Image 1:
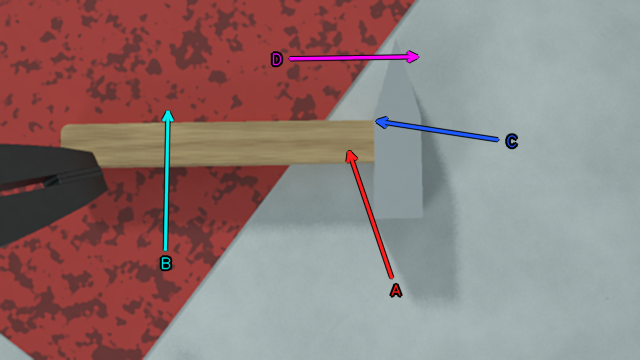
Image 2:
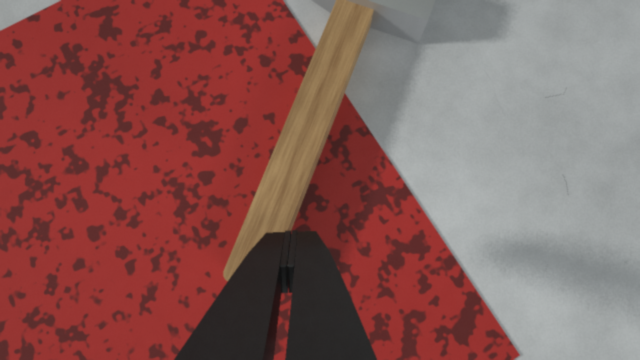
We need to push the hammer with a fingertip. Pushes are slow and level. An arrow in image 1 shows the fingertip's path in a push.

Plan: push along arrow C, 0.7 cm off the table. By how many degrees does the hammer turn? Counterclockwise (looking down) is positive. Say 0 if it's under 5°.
23
